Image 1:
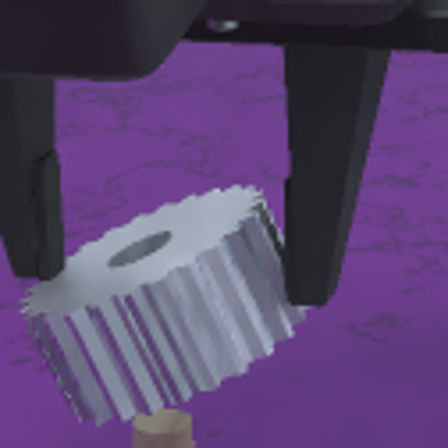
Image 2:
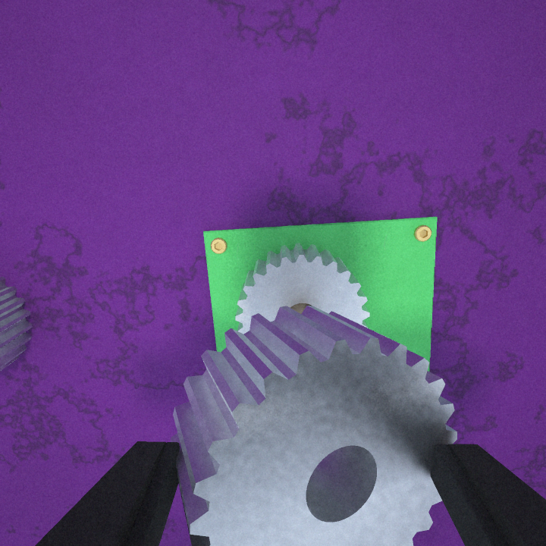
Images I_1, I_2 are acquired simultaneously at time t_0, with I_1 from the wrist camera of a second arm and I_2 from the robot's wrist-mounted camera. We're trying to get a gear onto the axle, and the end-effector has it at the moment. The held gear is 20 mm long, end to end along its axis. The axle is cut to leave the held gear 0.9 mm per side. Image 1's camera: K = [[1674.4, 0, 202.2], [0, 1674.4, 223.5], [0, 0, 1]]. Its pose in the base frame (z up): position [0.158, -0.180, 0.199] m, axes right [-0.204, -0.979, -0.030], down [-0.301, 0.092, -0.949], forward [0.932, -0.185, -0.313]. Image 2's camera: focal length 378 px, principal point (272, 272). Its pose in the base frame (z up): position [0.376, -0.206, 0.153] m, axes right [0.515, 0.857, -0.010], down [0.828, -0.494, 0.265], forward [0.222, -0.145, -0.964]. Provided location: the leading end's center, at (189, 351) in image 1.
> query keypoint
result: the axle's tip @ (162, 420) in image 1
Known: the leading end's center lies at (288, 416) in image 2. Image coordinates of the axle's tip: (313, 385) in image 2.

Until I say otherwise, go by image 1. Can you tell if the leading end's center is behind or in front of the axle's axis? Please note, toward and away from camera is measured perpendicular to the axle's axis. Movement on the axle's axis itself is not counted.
in front
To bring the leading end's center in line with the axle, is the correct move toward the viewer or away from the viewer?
away
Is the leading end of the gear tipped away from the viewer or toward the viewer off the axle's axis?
toward
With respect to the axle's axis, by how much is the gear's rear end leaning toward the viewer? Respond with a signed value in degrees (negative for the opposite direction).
-3
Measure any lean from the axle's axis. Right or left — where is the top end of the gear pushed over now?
It is pushed over to the left.
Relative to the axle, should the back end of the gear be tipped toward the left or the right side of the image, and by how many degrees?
Toward the right side, 23 degrees
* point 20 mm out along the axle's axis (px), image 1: (158, 314)
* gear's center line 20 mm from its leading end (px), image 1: (140, 249)
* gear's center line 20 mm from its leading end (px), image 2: (342, 484)
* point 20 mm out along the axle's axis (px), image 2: (323, 444)
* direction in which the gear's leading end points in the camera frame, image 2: [-0.37, -0.15, 0.92]
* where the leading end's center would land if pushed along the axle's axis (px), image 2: (286, 377)
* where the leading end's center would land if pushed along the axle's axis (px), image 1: (192, 429)
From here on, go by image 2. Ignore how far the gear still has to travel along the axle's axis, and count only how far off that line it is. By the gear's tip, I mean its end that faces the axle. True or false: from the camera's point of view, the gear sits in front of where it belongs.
True
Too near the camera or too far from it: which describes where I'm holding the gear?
Too near the camera.
